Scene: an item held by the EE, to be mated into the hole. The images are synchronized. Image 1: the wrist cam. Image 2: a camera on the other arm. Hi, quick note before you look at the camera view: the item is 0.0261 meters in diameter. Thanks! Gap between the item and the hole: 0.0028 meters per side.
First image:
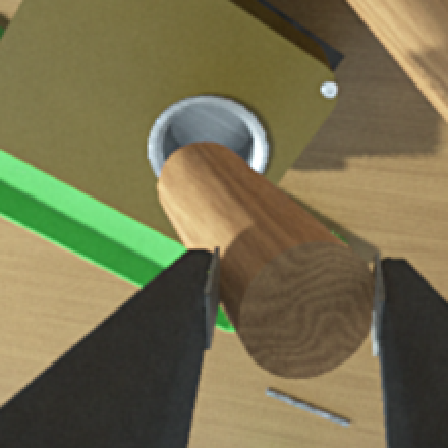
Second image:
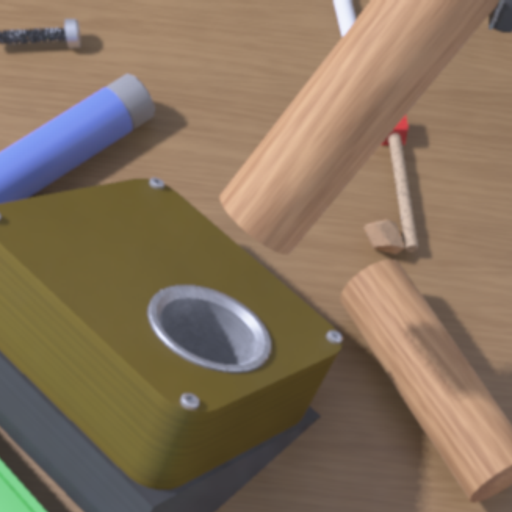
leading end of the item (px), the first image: (203,185)
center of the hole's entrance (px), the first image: (208,151)
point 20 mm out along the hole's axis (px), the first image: (206,176)
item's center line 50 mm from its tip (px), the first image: (250,240)
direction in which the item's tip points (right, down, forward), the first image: [-0.37, -0.25, 0.90]
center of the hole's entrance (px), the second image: (211,325)
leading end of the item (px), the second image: (256,223)
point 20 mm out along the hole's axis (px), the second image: (234,275)
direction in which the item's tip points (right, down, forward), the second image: [-0.64, 0.67, 0.39]
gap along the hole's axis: 36 mm
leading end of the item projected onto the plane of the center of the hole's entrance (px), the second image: (214,317)
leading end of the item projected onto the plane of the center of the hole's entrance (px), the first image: (208,138)
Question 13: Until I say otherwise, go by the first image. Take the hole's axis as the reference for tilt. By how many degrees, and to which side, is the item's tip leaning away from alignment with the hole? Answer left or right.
14 degrees, left
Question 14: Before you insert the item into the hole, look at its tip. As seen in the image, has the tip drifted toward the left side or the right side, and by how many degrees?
The left side, 14 degrees
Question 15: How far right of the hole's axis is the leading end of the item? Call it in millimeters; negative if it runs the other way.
-1
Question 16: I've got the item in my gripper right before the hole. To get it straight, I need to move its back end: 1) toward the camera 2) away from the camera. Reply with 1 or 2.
2
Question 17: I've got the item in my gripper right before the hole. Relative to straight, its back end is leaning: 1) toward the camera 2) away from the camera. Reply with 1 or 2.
1
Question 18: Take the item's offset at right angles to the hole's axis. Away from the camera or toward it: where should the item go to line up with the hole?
Away from it
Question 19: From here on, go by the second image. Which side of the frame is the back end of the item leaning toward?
Right
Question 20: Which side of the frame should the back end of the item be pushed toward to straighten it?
Left
